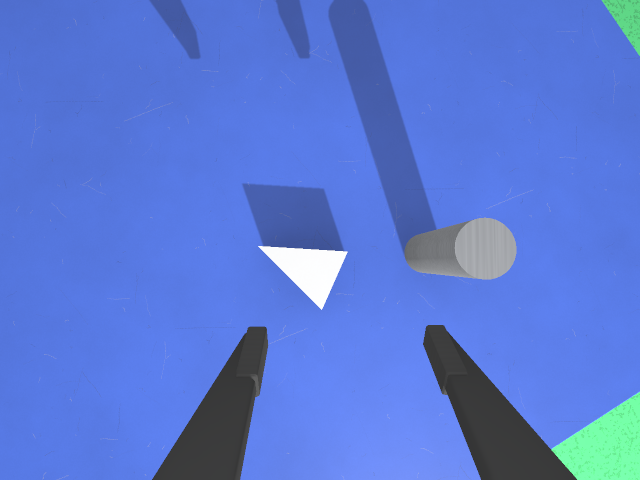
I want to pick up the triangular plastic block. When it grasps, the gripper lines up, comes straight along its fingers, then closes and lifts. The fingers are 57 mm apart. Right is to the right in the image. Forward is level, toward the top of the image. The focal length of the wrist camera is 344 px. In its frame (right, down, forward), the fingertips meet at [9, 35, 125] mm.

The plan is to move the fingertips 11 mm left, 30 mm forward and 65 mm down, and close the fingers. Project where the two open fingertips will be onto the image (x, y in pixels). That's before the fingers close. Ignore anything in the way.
[265, 255] and [367, 255]

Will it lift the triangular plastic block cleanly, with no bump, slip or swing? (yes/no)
no
